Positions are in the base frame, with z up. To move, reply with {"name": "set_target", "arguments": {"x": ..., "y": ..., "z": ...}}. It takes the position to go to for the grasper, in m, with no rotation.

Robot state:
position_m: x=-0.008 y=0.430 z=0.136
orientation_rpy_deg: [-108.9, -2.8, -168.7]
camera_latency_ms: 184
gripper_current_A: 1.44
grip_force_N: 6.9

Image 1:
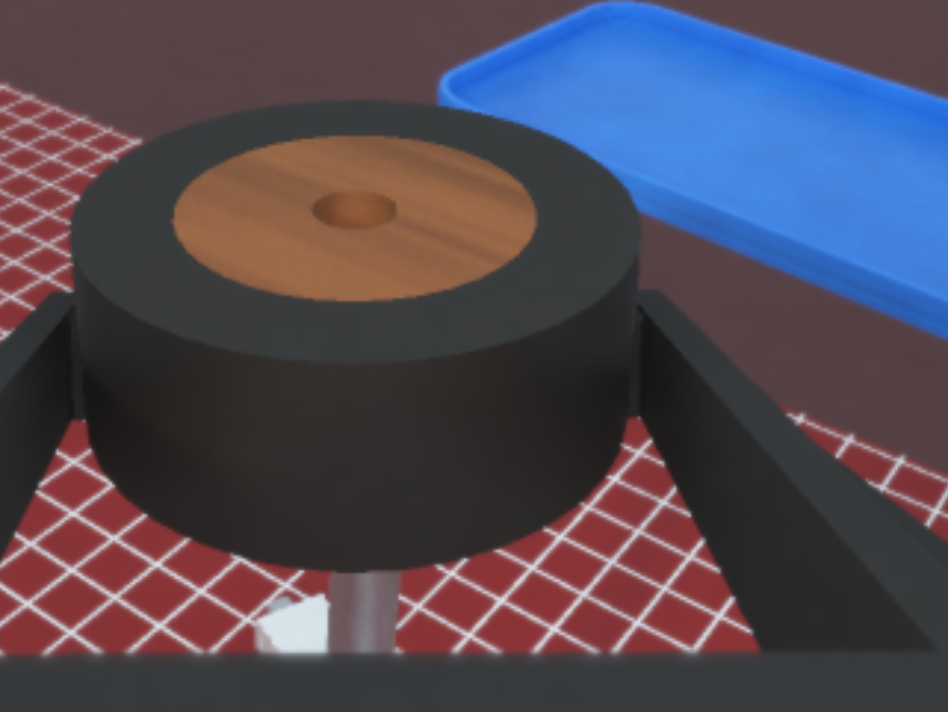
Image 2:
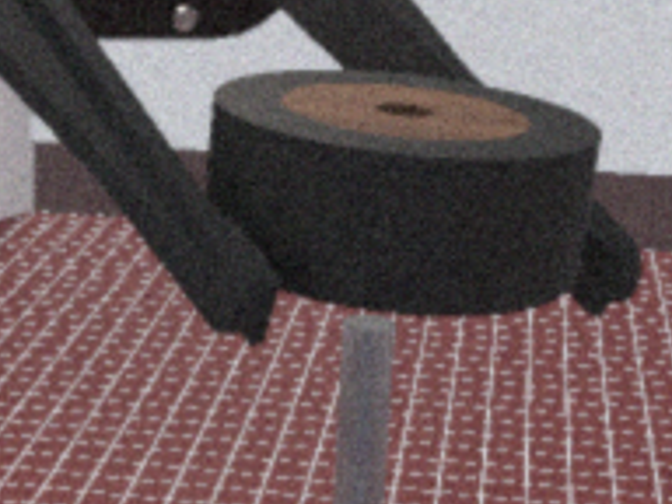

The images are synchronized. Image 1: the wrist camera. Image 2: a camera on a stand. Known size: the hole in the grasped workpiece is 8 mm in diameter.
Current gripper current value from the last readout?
1.44 A
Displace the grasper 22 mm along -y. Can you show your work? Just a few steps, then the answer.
Now at x=-0.008 y=0.430 z=0.136
Move by x=0.000 y=-0.022 z=0.000
x: -0.008 + 0.000 = -0.008
y: 0.430 - 0.022 = 0.408
z: 0.136 + 0.000 = 0.136
Answer: {"name": "set_target", "arguments": {"x": -0.008, "y": 0.408, "z": 0.136}}
